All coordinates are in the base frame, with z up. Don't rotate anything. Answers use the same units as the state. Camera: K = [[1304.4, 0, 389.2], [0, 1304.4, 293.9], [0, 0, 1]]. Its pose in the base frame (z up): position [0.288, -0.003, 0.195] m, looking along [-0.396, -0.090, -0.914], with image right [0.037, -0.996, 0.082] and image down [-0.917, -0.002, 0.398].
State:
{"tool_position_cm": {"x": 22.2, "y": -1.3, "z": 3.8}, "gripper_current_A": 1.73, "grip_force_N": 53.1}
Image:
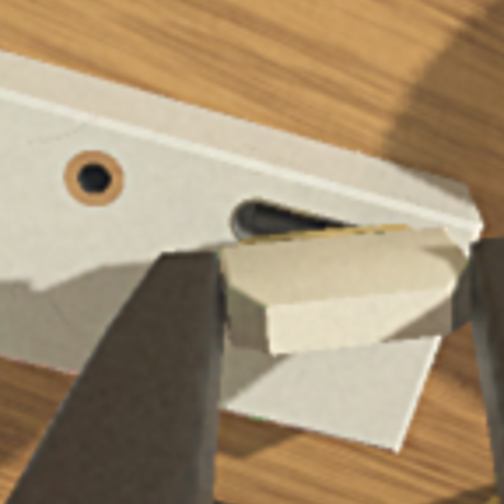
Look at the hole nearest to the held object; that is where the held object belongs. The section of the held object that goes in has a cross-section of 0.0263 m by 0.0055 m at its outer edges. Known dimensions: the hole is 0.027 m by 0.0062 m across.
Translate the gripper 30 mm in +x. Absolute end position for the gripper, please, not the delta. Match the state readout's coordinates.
{"x": 25.2, "y": -1.3, "z": 3.8}
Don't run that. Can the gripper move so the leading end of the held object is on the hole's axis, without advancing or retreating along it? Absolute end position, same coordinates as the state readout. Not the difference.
{"x": 22.2, "y": -1.3, "z": 3.8}
